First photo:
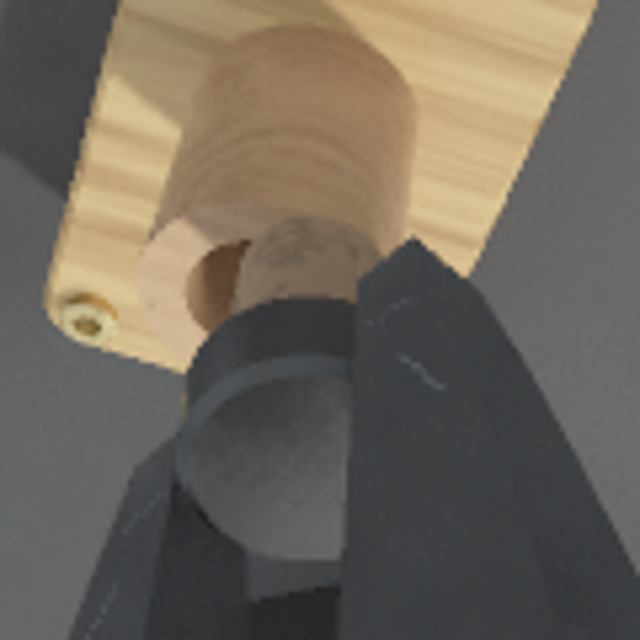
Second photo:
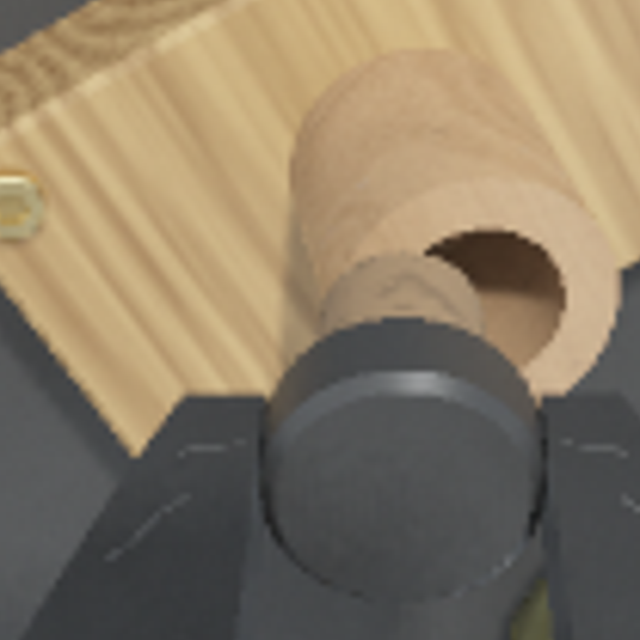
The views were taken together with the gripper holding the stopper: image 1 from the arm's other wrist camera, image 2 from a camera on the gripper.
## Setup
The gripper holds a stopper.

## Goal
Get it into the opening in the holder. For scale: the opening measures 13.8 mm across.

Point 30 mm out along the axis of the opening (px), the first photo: (198, 597)
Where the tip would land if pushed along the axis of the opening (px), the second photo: (398, 314)

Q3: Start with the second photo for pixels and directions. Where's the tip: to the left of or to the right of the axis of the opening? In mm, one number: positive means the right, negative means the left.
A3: -6

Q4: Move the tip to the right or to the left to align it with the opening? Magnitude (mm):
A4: 6 mm right
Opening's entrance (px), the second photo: (477, 309)

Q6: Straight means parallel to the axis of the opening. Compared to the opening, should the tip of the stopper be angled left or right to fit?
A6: Left.

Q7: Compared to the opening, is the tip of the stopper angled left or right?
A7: Right.
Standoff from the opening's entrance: 1 mm
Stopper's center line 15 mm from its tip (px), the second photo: (402, 431)
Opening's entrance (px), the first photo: (264, 301)

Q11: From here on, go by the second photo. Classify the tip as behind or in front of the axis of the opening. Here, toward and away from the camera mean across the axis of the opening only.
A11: In front

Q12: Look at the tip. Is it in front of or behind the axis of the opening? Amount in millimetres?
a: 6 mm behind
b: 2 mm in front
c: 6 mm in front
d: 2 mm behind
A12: b
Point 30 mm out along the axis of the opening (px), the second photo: (578, 538)
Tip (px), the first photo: (313, 278)
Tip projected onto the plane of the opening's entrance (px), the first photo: (315, 268)
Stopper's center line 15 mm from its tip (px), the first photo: (310, 396)
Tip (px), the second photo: (401, 322)

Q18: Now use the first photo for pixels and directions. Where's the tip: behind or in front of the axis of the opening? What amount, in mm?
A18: 5 mm in front

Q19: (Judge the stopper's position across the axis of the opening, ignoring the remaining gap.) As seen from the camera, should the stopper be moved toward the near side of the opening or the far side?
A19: far
